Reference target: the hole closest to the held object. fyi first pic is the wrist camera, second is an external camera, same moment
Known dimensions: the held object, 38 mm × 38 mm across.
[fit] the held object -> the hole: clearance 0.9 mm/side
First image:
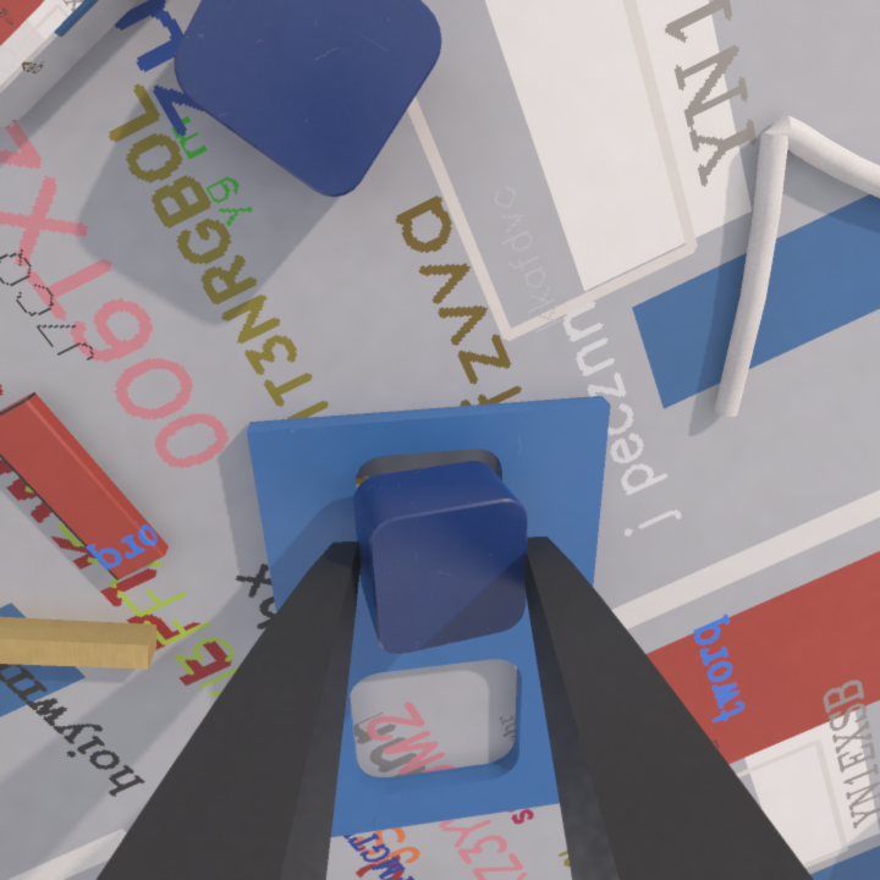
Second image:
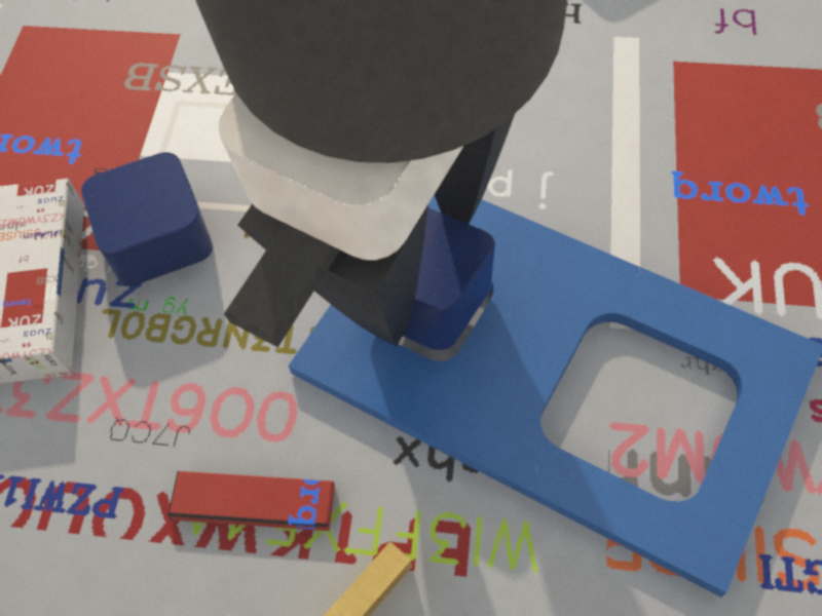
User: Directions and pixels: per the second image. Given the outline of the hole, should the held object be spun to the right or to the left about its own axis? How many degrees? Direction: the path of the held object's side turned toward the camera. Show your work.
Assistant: Across its leading end, its midline runs from (379, 276) to (471, 317)
Matched to the hole, that would run from (379, 276) to (471, 317)
So it's rolled about 0°
Answer: 0°
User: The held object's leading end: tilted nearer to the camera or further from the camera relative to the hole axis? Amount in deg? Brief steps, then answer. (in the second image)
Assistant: Leading end at (424, 296)
20 mm back along its center line: (425, 259)
If it were straight, that would be at (423, 266)
The difference has a component of 7.3 px further from the camera
At about 2.54 px/mm, that's 7.3 / 2.54 = 2.9 mm
Its rear end leans asin(2.9 / 20) = 8° that way, so its leading end points nearer to the camera
Answer: nearer, 8°
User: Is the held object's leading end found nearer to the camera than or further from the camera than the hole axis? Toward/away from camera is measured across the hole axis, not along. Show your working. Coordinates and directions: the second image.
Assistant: The second image: leading end at (424, 296), hole at (426, 300)
The first image: leading end at (427, 531), hole at (431, 516)
Let g be the gap along the axis, d the offset away from the second image's camera, and s the offset to the right in the second image
s ≈ -0.5 mm
In the second image it looks 1.4 mm out along the axis: 0.5 g + 0.87 d = 1.4
In the first image it looks 3.5 mm out along the axis: 0.53 g - 0.32 d + 0.78 s = 3.5
Solving: g = 6.2 mm, d = -1.9 mm
Answer: nearer
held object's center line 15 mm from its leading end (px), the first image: (443, 560)
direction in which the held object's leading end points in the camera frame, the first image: [-0.28, -0.36, 0.89]
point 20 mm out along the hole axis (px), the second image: (424, 271)
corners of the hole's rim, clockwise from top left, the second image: (405, 238), (501, 281), (448, 368), (350, 320)
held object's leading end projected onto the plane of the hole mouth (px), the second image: (425, 305)
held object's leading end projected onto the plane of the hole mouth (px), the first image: (424, 519)
